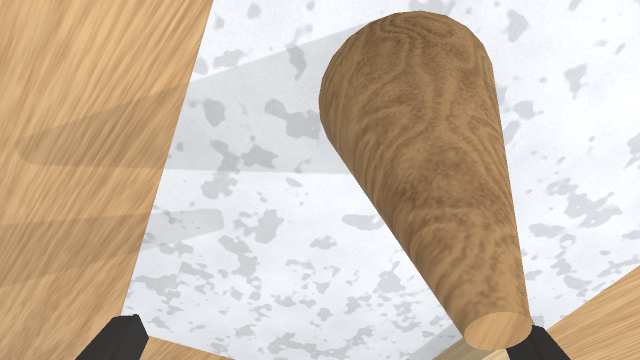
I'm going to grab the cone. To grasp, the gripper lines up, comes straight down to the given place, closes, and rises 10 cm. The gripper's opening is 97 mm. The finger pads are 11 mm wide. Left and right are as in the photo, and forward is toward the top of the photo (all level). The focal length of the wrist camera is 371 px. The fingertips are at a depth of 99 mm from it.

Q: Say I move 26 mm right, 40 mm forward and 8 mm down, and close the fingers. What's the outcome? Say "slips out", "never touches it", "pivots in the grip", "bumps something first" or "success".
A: success

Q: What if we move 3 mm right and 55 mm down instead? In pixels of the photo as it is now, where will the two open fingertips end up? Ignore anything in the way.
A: [210, 200] and [460, 205]

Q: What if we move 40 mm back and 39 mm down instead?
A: [209, 299] and [443, 304]
